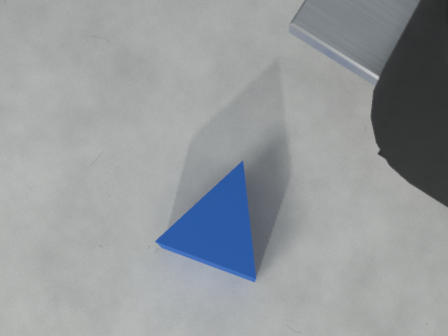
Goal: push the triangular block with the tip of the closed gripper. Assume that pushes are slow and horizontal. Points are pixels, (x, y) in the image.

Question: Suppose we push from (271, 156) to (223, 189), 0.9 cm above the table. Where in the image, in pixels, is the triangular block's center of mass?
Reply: (219, 230)

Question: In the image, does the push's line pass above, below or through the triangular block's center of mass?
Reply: Above it

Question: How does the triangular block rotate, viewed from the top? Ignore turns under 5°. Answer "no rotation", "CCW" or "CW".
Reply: CCW
